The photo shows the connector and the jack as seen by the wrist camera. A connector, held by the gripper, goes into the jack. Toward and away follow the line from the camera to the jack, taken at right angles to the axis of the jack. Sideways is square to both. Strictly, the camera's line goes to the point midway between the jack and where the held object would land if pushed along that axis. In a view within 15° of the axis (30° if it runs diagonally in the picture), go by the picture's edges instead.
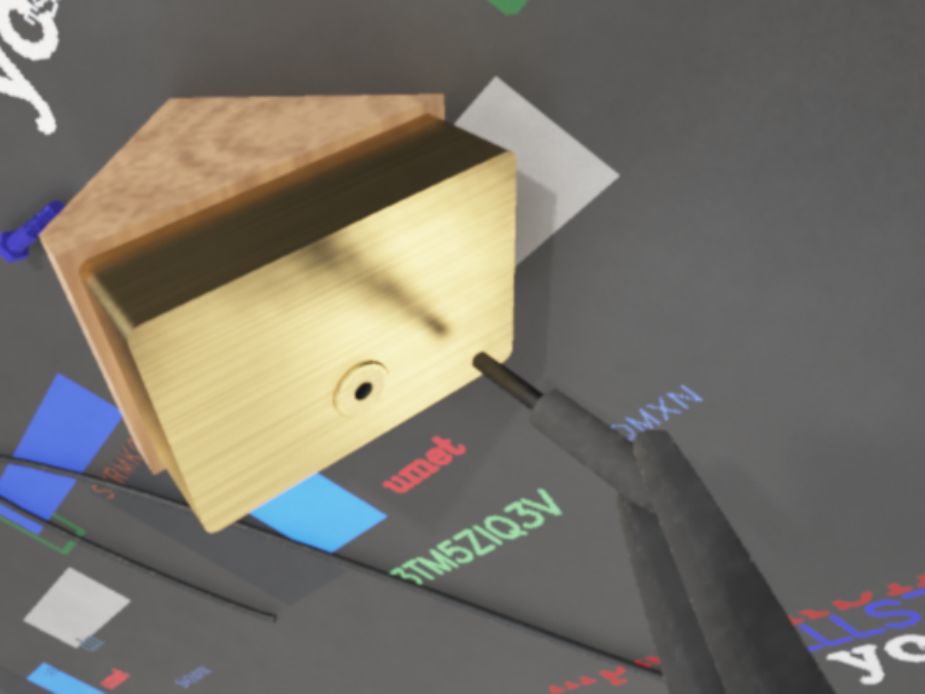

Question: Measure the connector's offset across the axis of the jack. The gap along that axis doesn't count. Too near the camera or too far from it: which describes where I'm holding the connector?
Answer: Too far from it.

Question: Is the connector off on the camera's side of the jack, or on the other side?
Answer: the other side

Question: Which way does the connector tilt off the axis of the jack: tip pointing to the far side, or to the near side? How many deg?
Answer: near side, 4°
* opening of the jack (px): [363, 391]
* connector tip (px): [476, 357]
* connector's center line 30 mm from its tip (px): [596, 445]
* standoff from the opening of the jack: 4 mm
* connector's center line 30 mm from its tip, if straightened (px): [590, 444]
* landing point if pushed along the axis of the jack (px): [463, 347]
